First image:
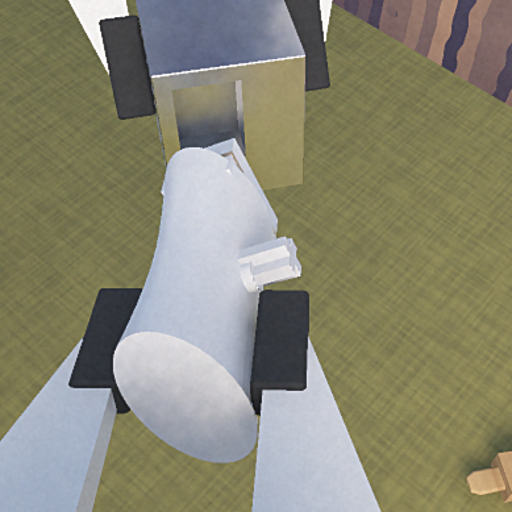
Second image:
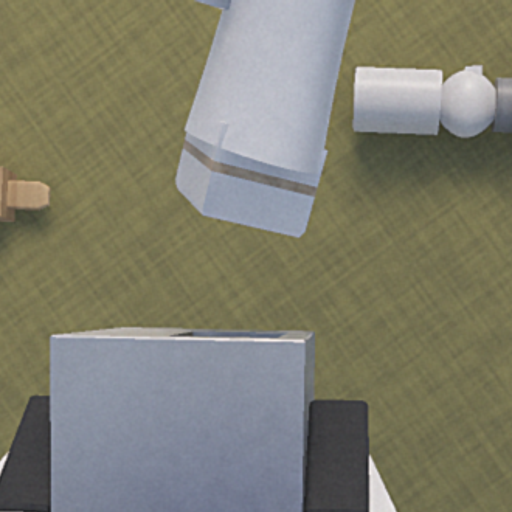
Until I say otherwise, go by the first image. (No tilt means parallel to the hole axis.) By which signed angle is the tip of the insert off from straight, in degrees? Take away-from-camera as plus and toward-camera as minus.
+13°

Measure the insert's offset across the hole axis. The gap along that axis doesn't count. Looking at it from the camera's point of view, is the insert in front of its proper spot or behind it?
behind

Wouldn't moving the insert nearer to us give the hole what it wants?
Yes

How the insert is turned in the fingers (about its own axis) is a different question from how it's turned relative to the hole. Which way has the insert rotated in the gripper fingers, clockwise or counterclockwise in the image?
Counterclockwise

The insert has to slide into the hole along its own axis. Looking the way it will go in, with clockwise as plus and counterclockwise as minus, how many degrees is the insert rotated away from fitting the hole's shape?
-22°

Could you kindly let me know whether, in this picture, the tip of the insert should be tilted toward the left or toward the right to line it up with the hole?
The tip should be tilted toward the left.

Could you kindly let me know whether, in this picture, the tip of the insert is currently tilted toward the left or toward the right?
The tip is tilted toward the right.
